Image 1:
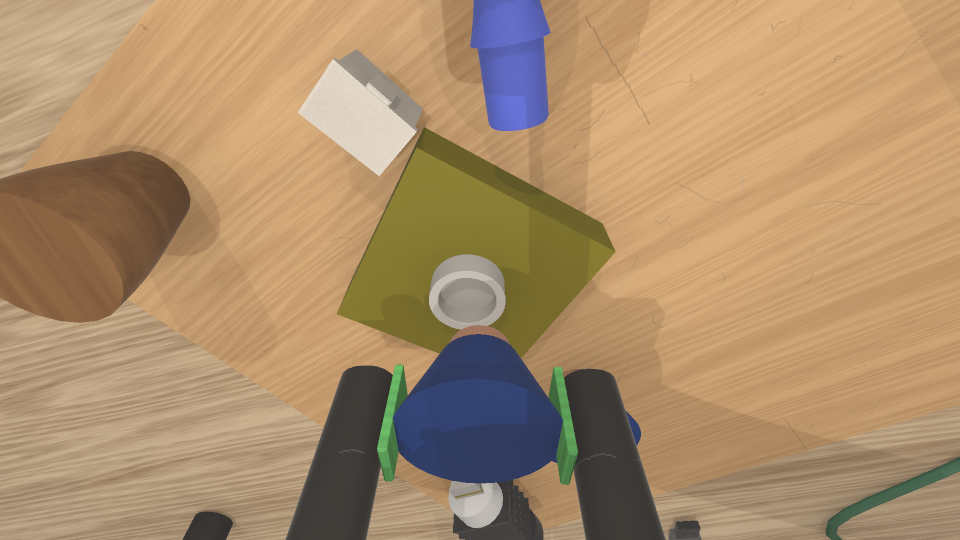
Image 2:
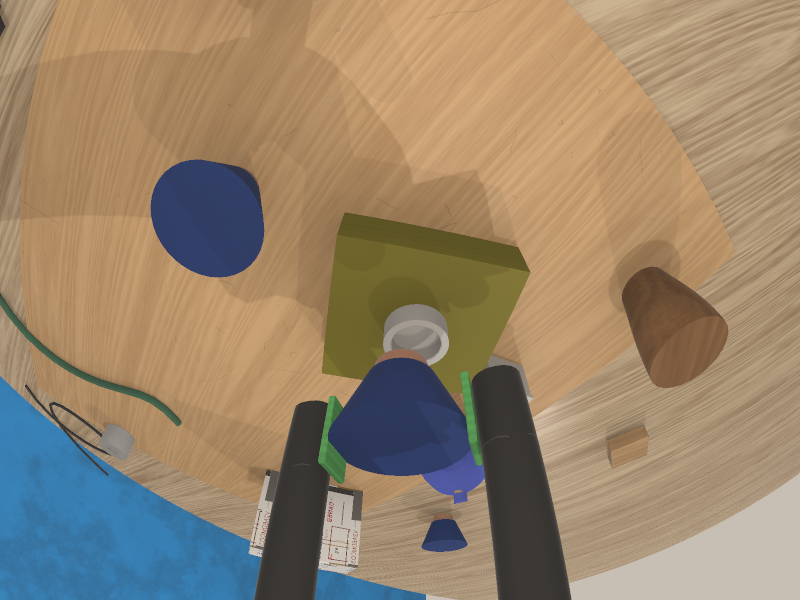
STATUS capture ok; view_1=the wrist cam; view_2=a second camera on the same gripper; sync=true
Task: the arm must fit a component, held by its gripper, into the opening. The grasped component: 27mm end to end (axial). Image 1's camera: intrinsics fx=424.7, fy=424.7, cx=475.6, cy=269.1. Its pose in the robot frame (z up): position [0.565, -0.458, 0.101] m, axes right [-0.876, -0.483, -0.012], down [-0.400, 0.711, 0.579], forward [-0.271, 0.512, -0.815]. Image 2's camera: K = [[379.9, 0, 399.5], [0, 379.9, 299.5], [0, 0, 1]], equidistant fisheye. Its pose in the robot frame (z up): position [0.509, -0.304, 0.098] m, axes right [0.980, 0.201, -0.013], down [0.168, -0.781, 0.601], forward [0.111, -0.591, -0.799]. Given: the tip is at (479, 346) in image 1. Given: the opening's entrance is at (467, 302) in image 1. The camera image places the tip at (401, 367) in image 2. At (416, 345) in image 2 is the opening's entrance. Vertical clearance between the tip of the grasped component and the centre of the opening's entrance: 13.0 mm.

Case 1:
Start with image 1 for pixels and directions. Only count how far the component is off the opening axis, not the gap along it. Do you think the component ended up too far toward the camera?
No

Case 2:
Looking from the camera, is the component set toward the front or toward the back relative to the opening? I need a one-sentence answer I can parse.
It is set toward the back.

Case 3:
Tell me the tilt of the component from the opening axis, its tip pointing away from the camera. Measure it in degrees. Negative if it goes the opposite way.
0

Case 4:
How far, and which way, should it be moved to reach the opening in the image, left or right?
4 mm left

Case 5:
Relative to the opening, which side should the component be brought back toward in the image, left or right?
Left
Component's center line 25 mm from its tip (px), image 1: (477, 429)
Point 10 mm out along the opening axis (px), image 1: (466, 326)
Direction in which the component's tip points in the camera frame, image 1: [0.02, -0.57, 0.82]
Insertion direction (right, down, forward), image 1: [0.01, -0.58, 0.82]
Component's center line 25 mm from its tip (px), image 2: (401, 437)
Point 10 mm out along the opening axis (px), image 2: (416, 367)
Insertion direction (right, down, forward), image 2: [0.01, -0.60, 0.80]
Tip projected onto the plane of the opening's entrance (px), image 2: (401, 337)
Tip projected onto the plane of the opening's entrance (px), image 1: (479, 314)
